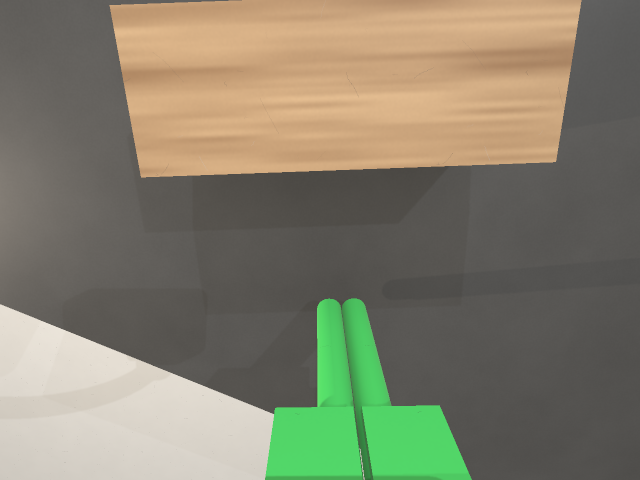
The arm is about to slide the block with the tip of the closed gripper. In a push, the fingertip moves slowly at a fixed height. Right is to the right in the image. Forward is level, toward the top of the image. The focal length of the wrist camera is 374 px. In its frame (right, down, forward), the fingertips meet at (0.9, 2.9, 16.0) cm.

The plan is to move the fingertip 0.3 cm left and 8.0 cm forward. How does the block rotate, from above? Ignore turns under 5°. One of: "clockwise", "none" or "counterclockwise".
none
